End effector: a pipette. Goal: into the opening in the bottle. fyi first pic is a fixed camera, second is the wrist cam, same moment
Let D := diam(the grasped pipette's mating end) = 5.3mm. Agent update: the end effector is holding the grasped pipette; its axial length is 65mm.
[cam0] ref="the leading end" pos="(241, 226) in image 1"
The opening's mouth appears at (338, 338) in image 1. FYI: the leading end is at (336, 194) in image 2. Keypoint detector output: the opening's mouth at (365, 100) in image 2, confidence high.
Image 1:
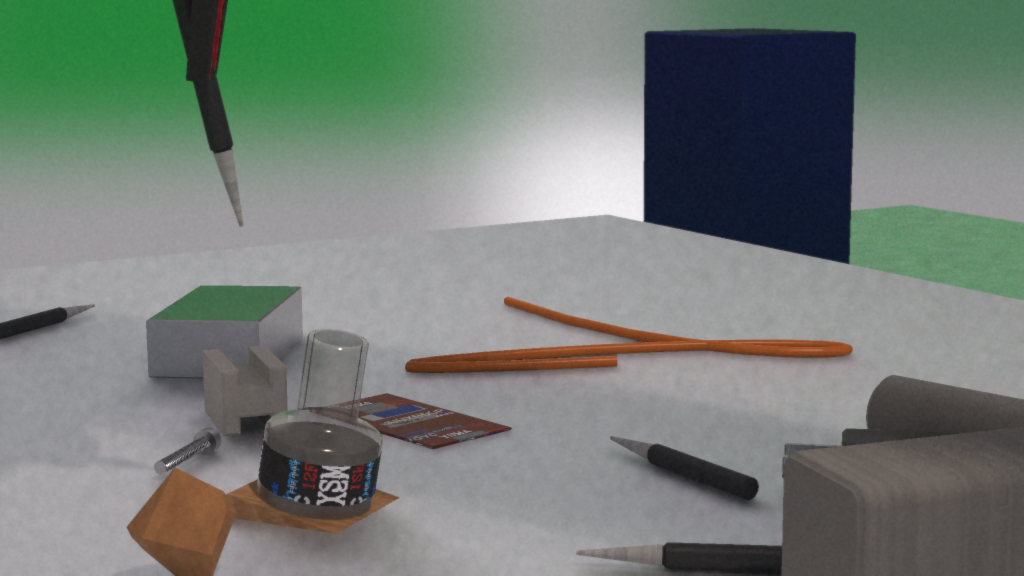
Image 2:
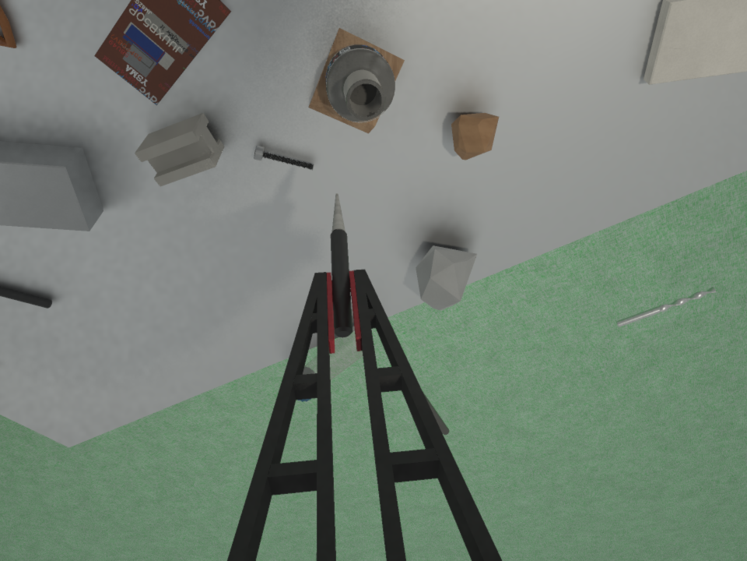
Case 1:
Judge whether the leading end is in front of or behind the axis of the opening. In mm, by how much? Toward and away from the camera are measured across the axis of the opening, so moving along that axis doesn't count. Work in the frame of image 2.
28.4 mm behind
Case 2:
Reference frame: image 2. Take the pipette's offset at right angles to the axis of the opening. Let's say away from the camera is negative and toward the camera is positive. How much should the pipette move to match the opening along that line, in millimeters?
+28.4 mm
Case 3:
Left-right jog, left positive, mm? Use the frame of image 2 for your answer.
-18.7 mm
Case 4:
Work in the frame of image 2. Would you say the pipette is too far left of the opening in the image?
Yes
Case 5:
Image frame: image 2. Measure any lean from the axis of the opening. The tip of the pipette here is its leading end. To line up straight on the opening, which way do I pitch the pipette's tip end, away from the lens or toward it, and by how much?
Away from the lens, 20.9°
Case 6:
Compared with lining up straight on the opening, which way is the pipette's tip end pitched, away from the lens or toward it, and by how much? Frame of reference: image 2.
Toward the lens, 20.9°
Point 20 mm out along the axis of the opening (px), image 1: (349, 266)
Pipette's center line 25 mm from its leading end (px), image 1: (218, 136)
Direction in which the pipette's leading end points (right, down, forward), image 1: [0.20, 0.95, 0.23]
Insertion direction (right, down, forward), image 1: [-0.17, 0.95, 0.25]
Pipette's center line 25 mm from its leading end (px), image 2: (339, 241)
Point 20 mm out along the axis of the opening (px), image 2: (370, 112)
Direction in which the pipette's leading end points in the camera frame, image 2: [-0.08, -0.81, 0.58]
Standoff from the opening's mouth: 22.4 mm
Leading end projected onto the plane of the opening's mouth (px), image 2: (335, 174)
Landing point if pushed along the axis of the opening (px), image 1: (231, 305)
